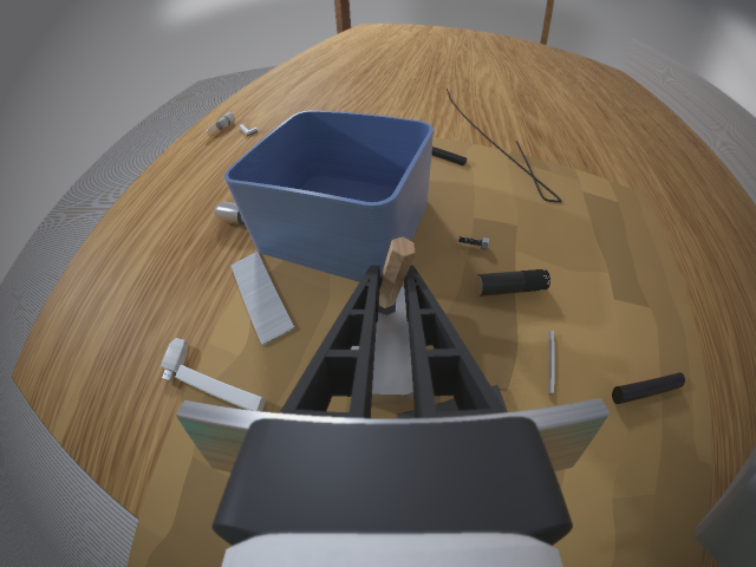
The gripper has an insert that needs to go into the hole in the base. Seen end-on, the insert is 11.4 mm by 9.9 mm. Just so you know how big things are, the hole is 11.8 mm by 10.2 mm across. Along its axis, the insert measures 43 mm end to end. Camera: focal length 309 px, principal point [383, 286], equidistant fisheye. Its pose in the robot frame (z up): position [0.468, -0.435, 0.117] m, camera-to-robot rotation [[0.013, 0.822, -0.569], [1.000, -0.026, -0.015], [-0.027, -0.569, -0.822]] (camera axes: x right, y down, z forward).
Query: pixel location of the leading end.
[384, 299]
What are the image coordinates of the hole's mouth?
[386, 305]
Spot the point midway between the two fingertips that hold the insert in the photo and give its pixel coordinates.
[391, 274]
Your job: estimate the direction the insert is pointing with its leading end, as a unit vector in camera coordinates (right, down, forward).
[-0.18, 0.55, 0.81]
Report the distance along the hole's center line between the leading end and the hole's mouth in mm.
7.2 mm
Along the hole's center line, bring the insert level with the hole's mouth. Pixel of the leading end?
[385, 306]
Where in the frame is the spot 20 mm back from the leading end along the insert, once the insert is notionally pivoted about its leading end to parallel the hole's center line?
[383, 277]
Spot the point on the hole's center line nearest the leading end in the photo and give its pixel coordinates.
[386, 298]
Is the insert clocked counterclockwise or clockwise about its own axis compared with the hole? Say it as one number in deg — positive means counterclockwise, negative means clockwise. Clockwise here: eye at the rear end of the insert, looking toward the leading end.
2
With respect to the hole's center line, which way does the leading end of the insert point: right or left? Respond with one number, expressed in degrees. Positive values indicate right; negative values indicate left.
-12
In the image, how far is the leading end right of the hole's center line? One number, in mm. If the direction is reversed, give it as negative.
-0.8
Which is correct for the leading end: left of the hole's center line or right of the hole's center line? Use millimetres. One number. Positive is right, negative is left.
-0.8
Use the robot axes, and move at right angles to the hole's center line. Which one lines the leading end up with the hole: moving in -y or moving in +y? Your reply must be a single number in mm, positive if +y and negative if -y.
0.8
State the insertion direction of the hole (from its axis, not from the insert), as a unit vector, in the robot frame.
[0.00, 0.00, -1.00]
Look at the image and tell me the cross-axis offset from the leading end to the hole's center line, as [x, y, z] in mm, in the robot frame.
[-0.5, 0.8, 0.0]
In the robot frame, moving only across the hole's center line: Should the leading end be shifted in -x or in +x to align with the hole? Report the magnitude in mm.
0.5 mm -x
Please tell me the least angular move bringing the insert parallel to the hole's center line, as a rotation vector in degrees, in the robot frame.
[12, -1, 0]
